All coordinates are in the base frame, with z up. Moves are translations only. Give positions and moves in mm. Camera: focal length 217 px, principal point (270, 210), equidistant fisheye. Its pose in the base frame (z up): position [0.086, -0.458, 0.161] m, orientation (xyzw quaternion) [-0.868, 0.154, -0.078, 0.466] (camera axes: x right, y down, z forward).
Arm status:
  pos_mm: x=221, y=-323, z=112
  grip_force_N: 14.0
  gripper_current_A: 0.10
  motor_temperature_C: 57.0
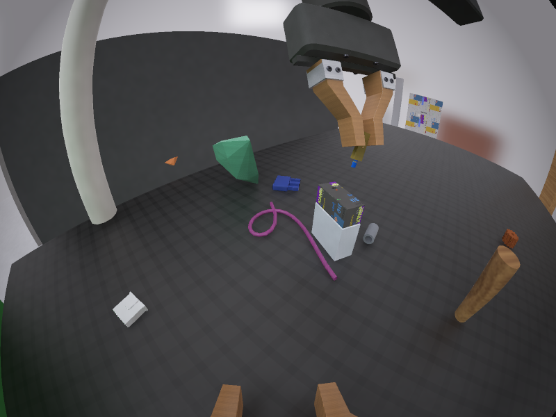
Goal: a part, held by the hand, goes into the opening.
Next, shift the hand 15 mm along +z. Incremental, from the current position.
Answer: x=0, y=0, z=15
